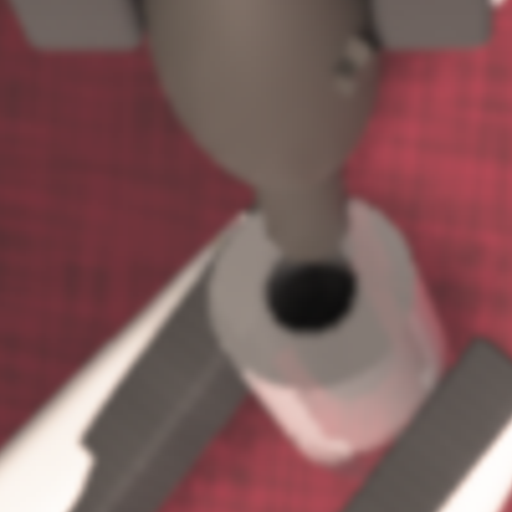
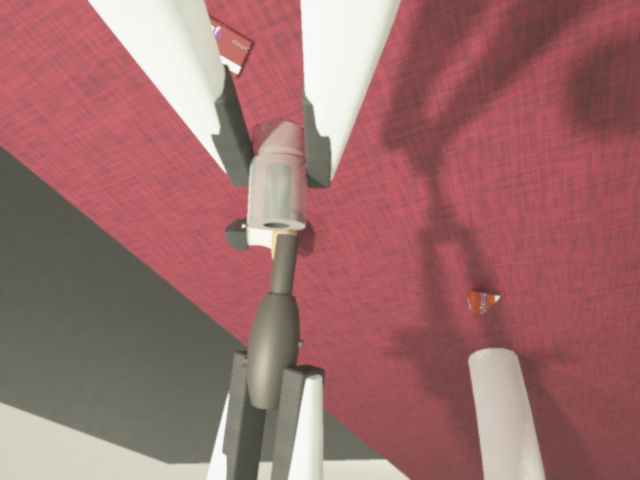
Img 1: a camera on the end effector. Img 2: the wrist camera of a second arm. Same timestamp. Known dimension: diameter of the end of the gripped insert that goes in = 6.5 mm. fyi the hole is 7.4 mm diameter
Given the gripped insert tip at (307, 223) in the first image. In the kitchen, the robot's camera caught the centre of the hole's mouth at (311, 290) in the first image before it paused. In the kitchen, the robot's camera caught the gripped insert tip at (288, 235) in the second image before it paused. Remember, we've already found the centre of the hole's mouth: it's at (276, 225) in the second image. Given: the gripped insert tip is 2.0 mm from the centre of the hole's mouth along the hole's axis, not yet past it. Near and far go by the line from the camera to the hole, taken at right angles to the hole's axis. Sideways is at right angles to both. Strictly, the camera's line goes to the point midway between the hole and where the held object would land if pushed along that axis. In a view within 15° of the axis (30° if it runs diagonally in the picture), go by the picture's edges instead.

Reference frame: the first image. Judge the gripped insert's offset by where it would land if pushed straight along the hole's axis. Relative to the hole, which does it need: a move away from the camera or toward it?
toward
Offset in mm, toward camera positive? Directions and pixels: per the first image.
-4.1 mm
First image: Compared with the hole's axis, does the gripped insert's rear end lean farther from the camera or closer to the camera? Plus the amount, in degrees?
3.6° closer
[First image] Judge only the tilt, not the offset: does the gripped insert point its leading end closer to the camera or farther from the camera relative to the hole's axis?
Farther
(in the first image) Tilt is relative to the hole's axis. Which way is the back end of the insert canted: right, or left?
It's canted right.
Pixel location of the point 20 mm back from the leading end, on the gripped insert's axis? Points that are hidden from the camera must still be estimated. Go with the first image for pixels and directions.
(284, 113)
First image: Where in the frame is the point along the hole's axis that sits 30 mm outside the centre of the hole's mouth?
(216, 128)
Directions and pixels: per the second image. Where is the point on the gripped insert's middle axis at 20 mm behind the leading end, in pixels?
(279, 305)
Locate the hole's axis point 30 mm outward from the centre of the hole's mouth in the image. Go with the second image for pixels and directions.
(272, 336)
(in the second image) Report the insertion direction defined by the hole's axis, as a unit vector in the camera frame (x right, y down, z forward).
[0.02, -0.98, 0.18]
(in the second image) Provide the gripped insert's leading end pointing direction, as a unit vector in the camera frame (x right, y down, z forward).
[0.11, -0.99, 0.11]
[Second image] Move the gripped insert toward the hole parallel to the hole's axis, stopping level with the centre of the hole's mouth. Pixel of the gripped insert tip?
(288, 228)
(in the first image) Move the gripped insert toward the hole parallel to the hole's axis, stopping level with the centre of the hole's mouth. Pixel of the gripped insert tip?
(312, 233)
